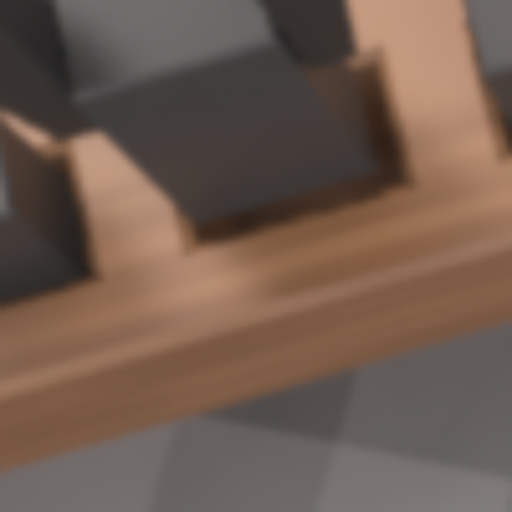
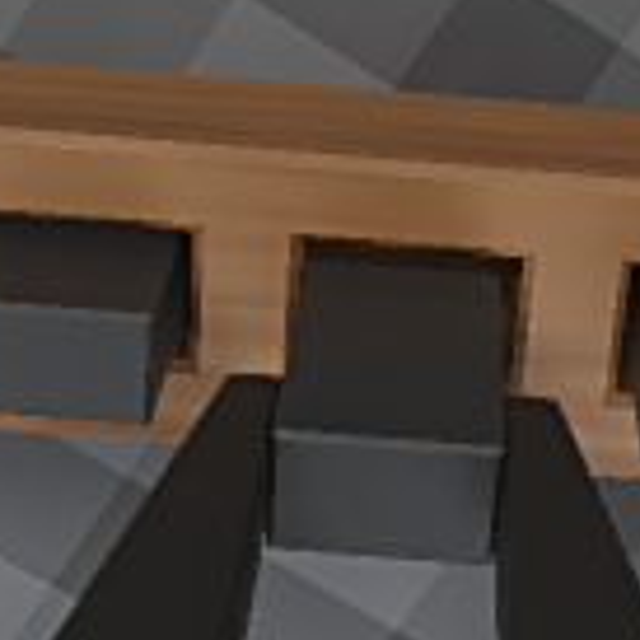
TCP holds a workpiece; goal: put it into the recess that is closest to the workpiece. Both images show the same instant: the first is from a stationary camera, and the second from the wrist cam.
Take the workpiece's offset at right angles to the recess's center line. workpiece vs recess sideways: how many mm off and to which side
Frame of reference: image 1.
1 mm, left
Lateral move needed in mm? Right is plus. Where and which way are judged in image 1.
1 mm
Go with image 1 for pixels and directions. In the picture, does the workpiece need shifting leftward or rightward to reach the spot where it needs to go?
It needs shifting rightward.
